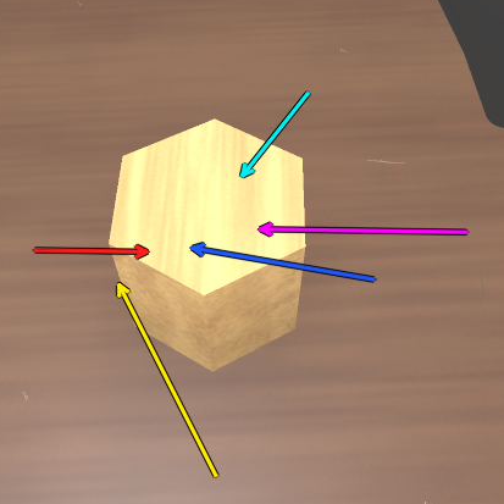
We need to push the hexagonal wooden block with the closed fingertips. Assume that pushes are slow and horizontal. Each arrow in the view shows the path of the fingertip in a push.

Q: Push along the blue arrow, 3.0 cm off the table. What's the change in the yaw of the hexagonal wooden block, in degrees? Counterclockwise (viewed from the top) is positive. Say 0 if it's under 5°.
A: -36

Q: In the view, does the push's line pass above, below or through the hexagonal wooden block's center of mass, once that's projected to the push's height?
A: Below it

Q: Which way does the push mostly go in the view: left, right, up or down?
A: left

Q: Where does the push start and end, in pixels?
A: From [373, 279] to [192, 248]
